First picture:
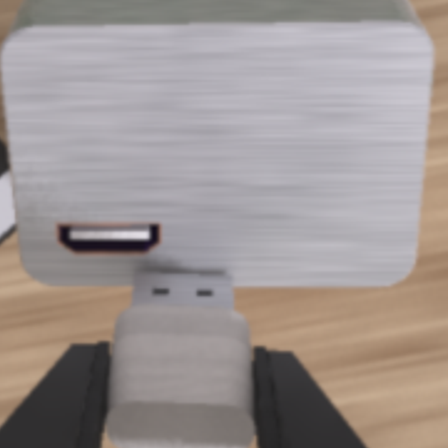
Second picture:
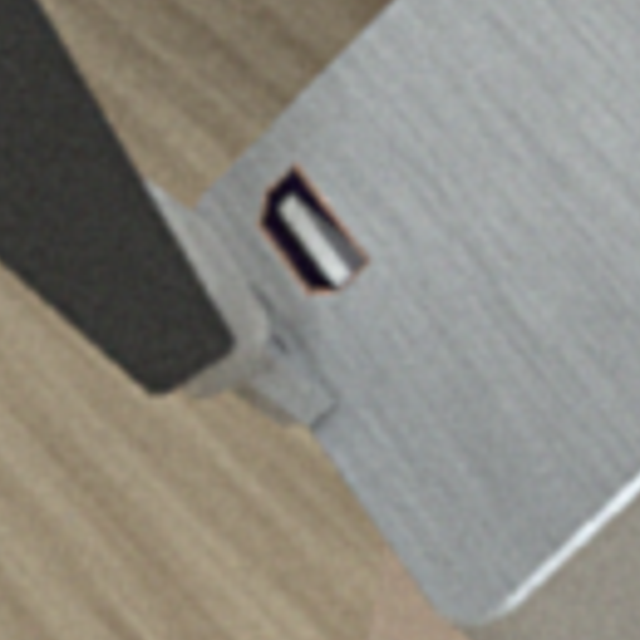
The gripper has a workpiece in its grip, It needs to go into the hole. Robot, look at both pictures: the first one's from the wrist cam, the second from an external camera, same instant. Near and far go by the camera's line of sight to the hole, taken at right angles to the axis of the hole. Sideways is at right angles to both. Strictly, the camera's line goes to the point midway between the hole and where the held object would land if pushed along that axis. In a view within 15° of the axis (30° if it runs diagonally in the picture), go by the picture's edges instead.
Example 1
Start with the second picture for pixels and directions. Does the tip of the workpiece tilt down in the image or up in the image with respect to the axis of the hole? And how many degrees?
0.0 degrees

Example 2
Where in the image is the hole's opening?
[307, 235]

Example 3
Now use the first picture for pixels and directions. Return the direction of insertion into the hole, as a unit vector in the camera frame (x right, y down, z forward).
[0.05, -0.39, 0.92]

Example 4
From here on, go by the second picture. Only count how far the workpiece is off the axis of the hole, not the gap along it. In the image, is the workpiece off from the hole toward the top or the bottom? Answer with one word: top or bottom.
bottom

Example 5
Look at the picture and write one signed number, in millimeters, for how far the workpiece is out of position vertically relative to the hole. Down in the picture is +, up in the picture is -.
+9 mm

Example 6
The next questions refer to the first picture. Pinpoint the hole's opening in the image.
[109, 238]

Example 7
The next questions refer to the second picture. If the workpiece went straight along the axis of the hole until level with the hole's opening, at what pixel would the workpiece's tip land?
[290, 376]

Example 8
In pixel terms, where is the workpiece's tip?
[281, 369]

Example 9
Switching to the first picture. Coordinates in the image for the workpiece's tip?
[182, 285]

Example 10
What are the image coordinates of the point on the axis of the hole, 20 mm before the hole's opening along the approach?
[94, 336]

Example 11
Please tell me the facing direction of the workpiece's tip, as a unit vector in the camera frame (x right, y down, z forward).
[0.05, -0.39, 0.92]

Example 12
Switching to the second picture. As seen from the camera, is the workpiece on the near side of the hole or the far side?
near

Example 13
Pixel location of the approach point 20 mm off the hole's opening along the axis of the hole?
[134, 105]

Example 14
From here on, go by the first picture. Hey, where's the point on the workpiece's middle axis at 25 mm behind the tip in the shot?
[180, 420]

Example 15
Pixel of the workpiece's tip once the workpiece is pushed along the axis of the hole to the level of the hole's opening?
[183, 280]

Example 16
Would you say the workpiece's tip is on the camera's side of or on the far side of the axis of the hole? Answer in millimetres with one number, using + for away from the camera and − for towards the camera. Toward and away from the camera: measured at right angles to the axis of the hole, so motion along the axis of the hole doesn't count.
+6

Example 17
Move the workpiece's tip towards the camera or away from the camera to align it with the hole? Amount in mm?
Towards, 6 mm
